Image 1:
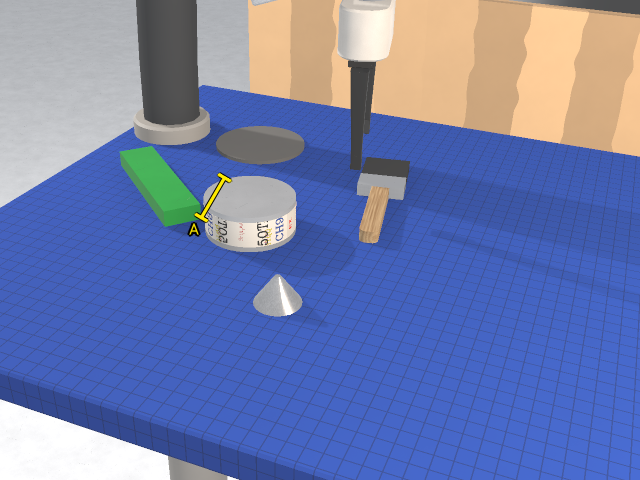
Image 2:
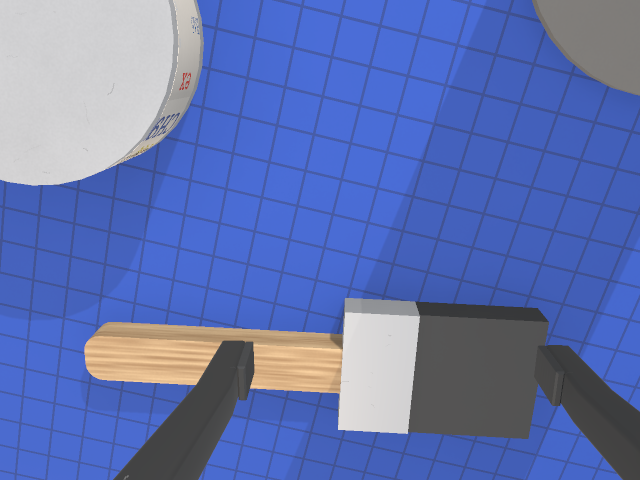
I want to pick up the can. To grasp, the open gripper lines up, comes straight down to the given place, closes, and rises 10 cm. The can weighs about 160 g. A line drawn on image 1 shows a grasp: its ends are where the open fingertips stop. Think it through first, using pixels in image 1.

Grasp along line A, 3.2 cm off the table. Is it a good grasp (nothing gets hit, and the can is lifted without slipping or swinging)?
Open fingertips: [201, 217] and [224, 177]
Way in: clear.
The fingers overlap it by 0.3 cm from their tips.
They meet a corner or a slope.
That's too steep for friction to hold.
Answer: No
